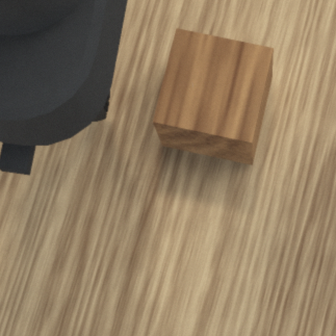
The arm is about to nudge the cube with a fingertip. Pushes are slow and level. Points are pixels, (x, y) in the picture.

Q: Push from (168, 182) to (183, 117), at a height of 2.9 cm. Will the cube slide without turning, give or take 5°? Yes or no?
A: No
